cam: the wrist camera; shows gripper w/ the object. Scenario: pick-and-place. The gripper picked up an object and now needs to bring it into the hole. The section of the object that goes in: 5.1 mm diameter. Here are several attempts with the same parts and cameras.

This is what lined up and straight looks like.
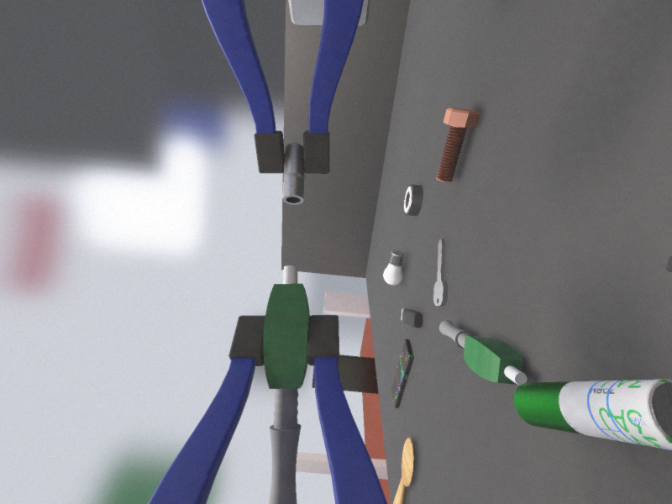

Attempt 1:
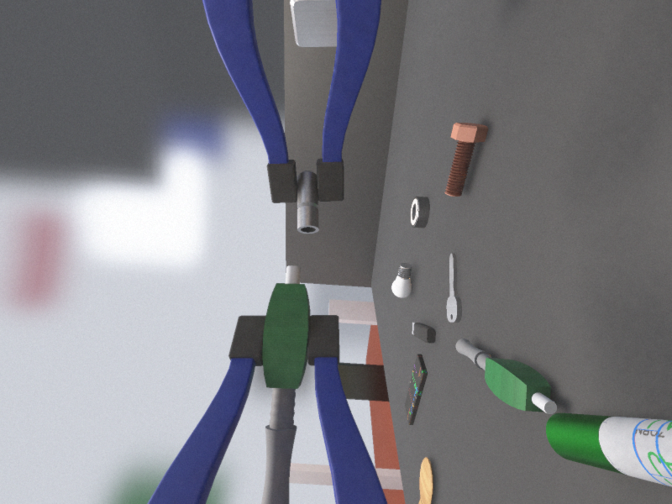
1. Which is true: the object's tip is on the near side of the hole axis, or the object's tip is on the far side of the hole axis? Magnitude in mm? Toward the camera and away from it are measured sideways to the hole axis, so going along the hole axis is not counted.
0.7 mm to the far side
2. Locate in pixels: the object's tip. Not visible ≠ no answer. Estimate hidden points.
(293, 267)

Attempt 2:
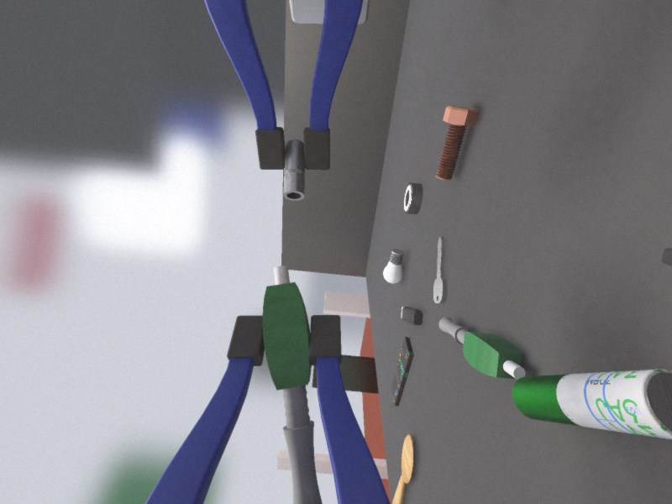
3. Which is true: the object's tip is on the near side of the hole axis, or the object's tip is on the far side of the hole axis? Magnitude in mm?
0.0 mm
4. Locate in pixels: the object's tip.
(280, 267)

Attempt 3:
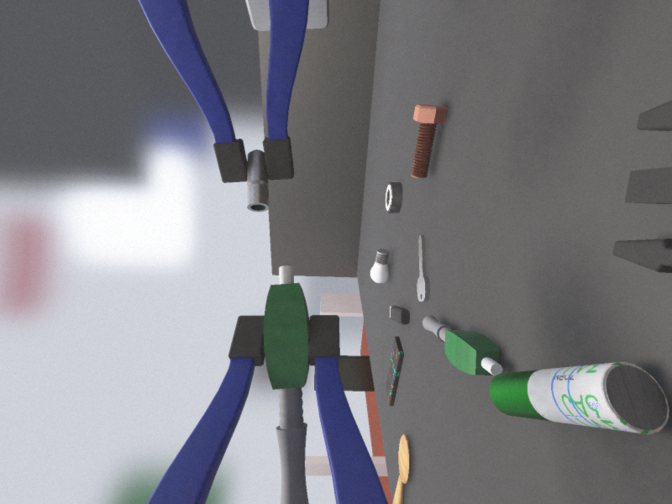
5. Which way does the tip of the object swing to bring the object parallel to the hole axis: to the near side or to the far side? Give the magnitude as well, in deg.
0 deg
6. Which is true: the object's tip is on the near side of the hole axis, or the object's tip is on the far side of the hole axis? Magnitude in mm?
2.1 mm to the near side
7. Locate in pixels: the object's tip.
(286, 267)
